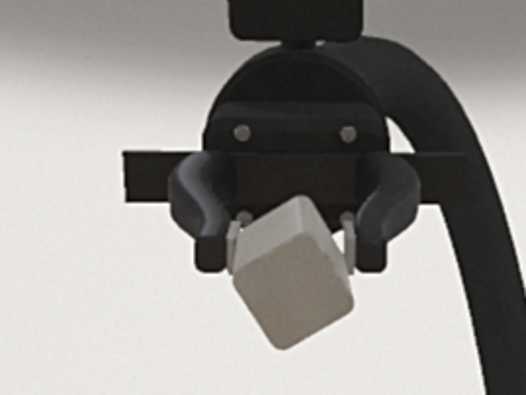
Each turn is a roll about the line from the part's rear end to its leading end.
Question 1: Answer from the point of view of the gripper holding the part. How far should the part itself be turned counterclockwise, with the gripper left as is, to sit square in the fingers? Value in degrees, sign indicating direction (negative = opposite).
31
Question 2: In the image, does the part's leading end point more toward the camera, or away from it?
toward
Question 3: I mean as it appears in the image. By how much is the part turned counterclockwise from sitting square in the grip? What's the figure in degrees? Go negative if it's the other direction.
31
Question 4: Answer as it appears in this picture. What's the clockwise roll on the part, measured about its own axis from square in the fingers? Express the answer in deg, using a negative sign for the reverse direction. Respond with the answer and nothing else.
-31
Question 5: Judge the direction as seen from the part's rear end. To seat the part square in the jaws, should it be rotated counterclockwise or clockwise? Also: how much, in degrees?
31° counterclockwise
